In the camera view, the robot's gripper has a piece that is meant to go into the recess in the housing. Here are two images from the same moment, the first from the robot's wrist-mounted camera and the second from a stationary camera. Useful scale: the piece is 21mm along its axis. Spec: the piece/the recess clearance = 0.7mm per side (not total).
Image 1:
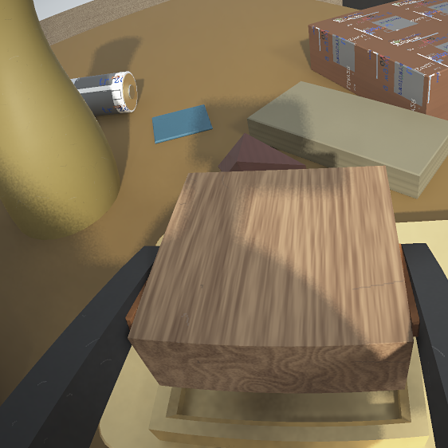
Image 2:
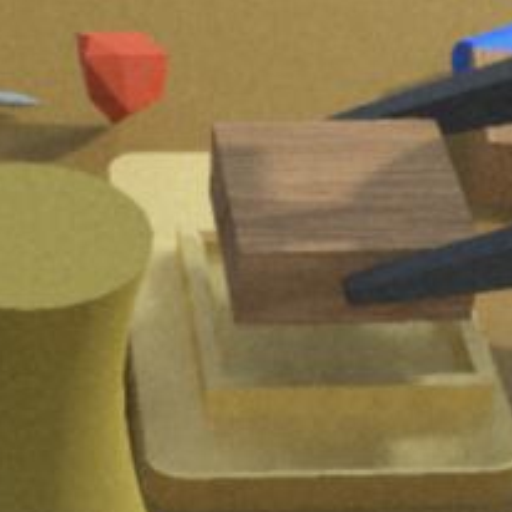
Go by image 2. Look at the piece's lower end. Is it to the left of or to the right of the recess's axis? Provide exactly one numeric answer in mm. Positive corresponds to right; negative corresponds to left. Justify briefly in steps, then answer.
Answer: Lower end at [335, 254], recess at [330, 299]
Gap along the axis ≈ 13.3 mm
Pushed straight in, it lands at [329, 299]
Its miss has a component of 1.3 px left
Scale that way ≈ 4.03 px/mm
Offset = 1.3 / 4.03 = 0.3 mm
So: -0.3

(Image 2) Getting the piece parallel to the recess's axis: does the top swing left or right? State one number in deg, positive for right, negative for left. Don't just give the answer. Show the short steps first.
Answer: Lower end at [335, 254]
20 mm back along its center line: [342, 185]
If it were straight, that would be at [344, 184]
The difference has a component of 1.8 px left
At about 4.23 px/mm, that's 1.8 / 4.23 = 0.4 mm
Its top leans asin(0.4 / 20) = 1° that way, so its lower end points right
So: +1

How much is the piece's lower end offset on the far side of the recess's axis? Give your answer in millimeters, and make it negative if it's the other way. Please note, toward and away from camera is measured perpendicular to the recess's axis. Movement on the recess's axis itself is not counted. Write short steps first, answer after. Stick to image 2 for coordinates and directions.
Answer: Image 2: lower end at [335, 254], recess at [330, 299]
Image 1: lower end at [285, 297], recess at [290, 325]
Let g be the gap along the axis, d the offset away from image 2's camera, and s the offset to the right in image 2
s ≈ -0.3 mm
In image 2 it looks 10.9 mm out along the axis: 0.82 g + 0.58 d = 10.9
In image 1 it looks 0.0 mm across the axis (right is positive): 0.9 d - 0.43 s = 0.0
Solving: g = 13.4 mm, d = -0.1 mm
So: -0.1

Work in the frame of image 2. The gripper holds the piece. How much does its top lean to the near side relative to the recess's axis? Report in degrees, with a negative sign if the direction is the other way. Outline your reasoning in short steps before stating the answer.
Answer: If it were straight, the piece would be seen about 56° from end-on
It's seen about 55° from end-on
Its top leans 56 - 55 = 1° to the near side, so its lower end points to the far side
So: +1
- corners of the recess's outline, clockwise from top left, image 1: [210, 251], [384, 248], [402, 415], [174, 411]
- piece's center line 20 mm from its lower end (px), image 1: [275, 244]
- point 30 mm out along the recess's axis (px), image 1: [277, 256]
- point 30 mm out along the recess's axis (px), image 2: [344, 196]
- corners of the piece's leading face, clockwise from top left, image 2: [208, 193], [424, 189], [471, 320], [235, 327]
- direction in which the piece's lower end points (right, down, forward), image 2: [-0.08, 0.76, 0.65]
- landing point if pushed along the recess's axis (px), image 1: [290, 324]
